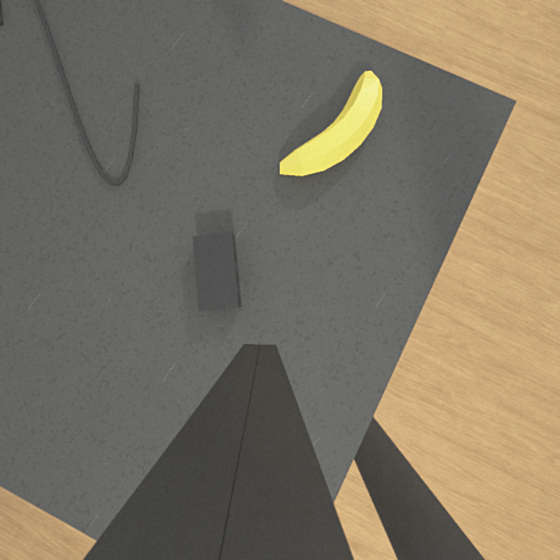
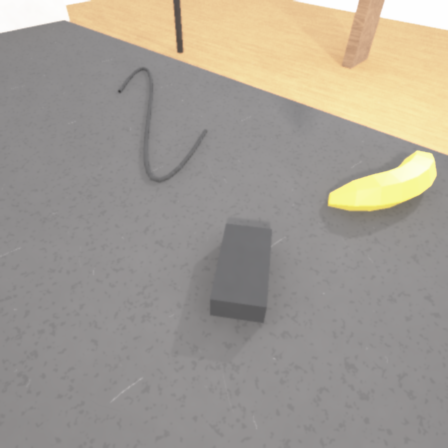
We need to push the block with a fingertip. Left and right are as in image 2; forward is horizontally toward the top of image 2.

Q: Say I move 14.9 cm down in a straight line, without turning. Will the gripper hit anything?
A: No.
